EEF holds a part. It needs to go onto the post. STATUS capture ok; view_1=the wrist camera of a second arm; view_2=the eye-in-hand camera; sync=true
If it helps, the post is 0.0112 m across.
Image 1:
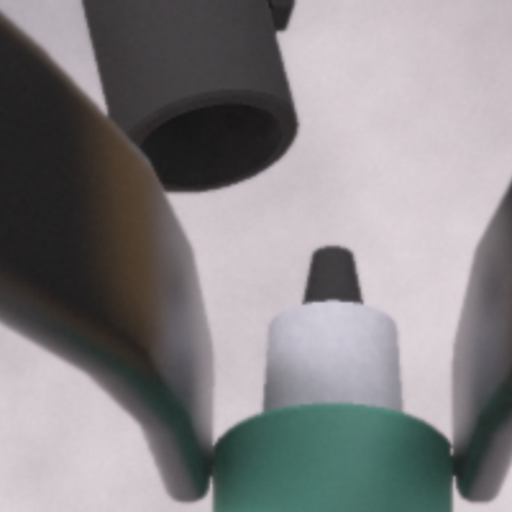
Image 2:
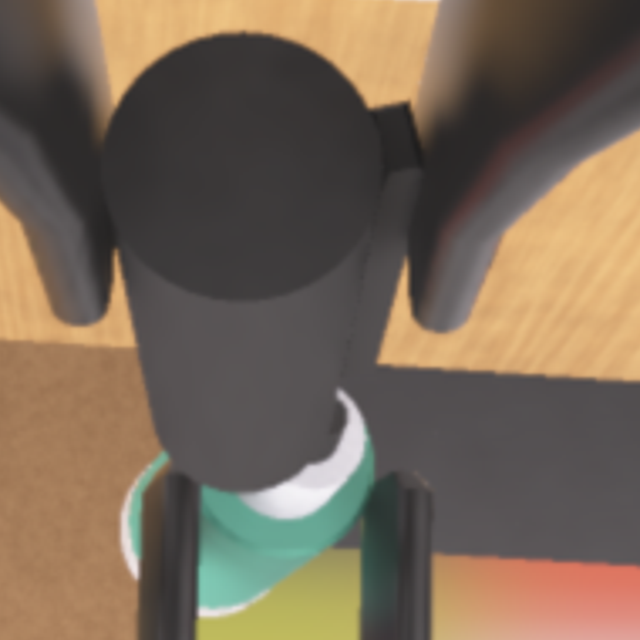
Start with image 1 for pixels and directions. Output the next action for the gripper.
Swing the part's back end 14 deg right and 2 deg away from the camera, pivoting on its leading end. Move the part 9.8 mm right and 1.7 mm away from the camera. Then slide it straight on.
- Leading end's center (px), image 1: (210, 147)
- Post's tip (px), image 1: (332, 256)
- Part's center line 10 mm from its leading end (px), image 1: (182, 35)
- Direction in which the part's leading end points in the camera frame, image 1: [0.23, 0.95, -0.18]
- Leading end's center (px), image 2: (242, 404)
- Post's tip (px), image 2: (330, 414)
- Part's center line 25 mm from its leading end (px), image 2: (242, 318)
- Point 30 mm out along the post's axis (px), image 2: (450, 303)
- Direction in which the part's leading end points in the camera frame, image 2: [0.00, 0.15, 0.99]
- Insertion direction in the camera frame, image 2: [-0.23, 0.19, 0.95]
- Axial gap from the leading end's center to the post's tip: 8.3 mm
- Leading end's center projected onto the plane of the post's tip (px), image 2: (218, 430)
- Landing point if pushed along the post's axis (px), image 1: (208, 242)
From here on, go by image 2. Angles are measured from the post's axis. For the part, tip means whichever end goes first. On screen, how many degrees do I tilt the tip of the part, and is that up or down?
3°, down
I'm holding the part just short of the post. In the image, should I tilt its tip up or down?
Down
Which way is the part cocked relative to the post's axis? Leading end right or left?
Right
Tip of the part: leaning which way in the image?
Right
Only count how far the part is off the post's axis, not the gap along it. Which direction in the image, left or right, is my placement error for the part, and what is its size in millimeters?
Left, 9.7 mm
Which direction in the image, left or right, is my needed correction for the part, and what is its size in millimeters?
Right, 9.7 mm
